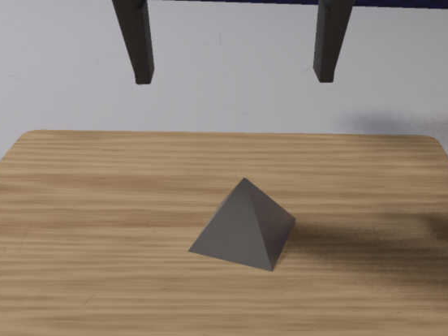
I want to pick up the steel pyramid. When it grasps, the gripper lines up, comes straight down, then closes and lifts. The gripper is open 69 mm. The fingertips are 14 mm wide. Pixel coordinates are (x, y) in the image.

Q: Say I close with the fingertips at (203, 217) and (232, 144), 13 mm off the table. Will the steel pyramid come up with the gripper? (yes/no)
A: no
